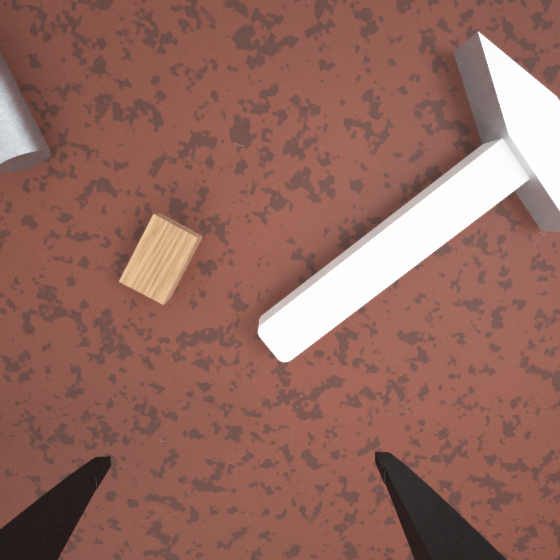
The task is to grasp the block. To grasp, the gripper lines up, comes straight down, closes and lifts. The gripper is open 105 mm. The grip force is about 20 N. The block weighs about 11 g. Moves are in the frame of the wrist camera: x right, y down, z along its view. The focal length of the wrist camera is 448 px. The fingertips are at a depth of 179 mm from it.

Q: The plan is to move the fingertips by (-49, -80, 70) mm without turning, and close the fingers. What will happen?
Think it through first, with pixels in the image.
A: Open fingertips: (70, 264) and (261, 264)
Their height above the table: 6 mm
Way in: clear.
The fingers overlap it by 11 mm from their tips.
Width at the pads: 31 mm
Once gripped, the pads press on it about 25° from head-on.
Weight: about 11 g
Center of mass: (162, 258), 4 mm horizontally from the middle of where it's gripped
The pads can hold that.
Answer: It's held firmly, and lifts cleanly.

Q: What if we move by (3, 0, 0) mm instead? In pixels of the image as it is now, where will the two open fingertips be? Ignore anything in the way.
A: (117, 460) and (381, 456)
